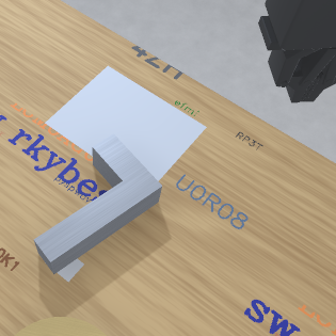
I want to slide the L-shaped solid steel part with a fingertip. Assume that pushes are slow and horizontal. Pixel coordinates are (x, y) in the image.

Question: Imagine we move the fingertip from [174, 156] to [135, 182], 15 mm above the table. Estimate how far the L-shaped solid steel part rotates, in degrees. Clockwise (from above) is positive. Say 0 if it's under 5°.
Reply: 0
